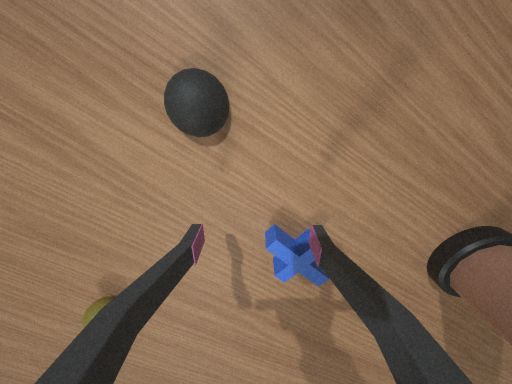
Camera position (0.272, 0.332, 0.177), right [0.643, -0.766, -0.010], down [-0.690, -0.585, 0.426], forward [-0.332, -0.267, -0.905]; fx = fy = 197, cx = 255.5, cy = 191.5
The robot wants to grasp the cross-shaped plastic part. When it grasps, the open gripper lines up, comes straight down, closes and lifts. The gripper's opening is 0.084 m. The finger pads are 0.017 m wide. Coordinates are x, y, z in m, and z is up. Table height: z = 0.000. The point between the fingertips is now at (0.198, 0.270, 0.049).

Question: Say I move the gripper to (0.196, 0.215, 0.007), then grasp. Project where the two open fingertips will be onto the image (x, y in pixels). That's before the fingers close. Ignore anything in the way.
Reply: (255, 237) and (334, 238)

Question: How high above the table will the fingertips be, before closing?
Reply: 0.007 m

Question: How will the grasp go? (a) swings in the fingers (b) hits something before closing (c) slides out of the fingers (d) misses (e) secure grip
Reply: e
